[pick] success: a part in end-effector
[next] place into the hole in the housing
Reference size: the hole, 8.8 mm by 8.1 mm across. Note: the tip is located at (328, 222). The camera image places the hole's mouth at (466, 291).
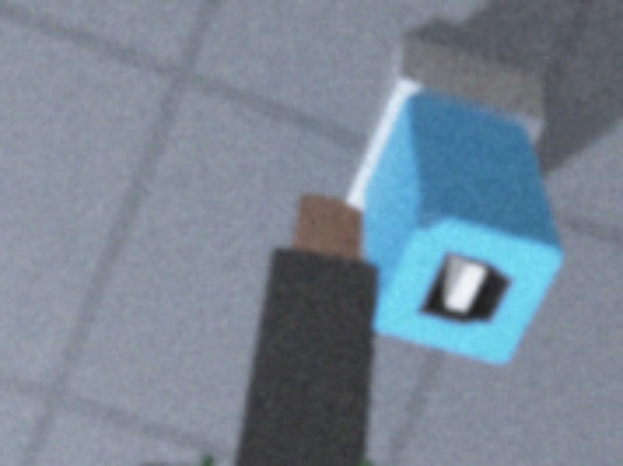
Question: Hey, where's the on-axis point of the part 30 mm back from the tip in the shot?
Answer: (300, 439)

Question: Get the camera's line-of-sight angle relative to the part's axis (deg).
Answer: 42°

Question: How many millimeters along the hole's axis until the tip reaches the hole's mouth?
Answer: 2.4 mm

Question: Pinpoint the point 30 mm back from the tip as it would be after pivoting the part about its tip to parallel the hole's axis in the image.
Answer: (336, 418)

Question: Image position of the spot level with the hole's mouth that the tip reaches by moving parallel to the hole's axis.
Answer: (328, 209)

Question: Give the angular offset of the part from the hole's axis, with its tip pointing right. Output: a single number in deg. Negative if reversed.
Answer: +7

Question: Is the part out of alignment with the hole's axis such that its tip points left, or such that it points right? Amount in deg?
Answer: Right, 7°

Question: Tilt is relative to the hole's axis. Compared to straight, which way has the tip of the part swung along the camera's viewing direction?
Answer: Toward the camera

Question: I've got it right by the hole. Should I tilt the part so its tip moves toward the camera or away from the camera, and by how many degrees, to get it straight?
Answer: Tip away from the camera, 5°

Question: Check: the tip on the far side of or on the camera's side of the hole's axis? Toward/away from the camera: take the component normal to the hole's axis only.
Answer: Camera's side

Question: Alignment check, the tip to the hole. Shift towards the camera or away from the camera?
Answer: Away

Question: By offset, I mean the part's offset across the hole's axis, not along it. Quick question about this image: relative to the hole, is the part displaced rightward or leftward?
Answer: It's displaced leftward.

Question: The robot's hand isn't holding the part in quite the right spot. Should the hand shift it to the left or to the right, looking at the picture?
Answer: It should shift it to the right.
